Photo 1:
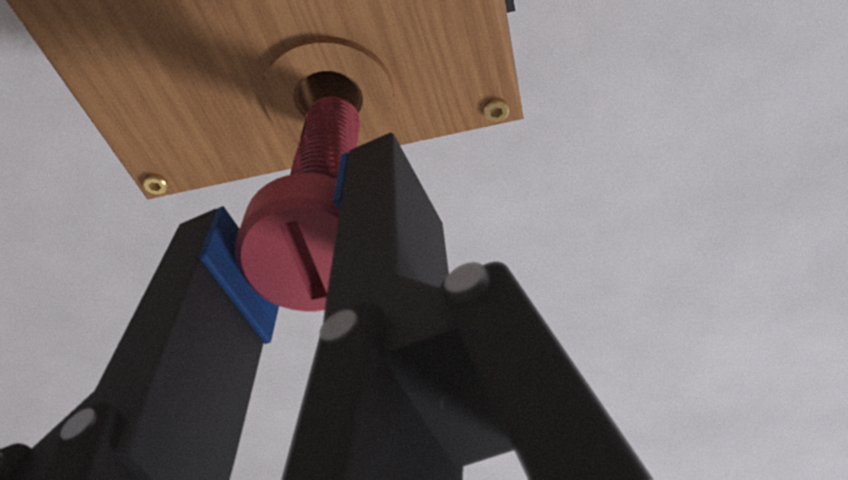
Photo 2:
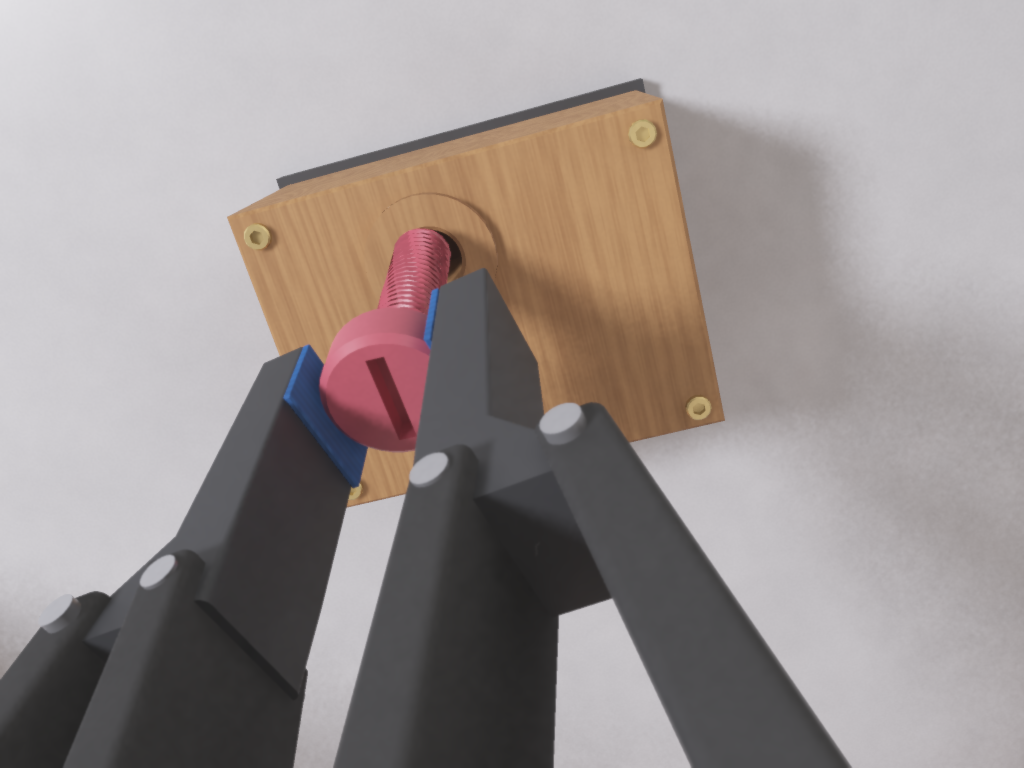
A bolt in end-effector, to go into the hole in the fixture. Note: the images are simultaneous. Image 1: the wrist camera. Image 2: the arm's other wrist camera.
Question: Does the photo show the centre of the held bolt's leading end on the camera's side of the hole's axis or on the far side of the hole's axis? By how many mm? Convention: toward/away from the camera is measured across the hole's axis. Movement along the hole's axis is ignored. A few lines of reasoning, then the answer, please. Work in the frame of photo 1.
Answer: Photo 1: tip at (333, 120), hole at (328, 98)
Photo 2: tip at (422, 253), hole at (430, 261)
Let g be the gap along the axis, d the offset away from photo 1's camera, and s the offset to the right in photo 1
s ≈ 1.5 mm
In photo 1 it looks 4.5 mm out along the axis: 0.61 g + 0.79 d - 0.01 s = 4.5
In photo 2 it looks -0.7 mm out along the axis: 0.25 g - 0.92 d + 0.31 s = -0.7
Solving: g = 4.3 mm, d = 2.4 mm
=> far side, 2.4 mm

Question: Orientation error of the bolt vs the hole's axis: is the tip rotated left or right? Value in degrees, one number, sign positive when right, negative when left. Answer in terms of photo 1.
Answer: 3

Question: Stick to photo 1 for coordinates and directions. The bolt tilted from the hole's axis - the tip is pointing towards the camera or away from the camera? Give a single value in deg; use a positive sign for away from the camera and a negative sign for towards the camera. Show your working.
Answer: Tip at (333, 120)
50 mm back along its center line: (306, 252)
If it were straight, that would be at (317, 302)
The difference has a component of 42.5 px towards the camera
At about 3.82 px/mm, that's 42.5 / 3.82 = 11.1 mm
Its back end leans asin(11.1 / 50) = 13° that way, so its tip points away from the camera
=> 13

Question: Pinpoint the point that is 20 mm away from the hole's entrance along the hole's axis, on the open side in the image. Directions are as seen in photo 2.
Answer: (418, 284)

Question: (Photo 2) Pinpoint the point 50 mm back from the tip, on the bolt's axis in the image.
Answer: (393, 390)

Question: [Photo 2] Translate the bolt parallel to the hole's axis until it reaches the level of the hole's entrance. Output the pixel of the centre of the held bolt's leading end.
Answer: (424, 249)

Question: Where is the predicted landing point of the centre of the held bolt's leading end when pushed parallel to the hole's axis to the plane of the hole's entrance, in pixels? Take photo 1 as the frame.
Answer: (334, 108)

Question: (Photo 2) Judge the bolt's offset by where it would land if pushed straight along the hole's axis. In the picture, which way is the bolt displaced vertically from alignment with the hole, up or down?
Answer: Up

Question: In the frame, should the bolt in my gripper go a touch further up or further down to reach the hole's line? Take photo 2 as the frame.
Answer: down
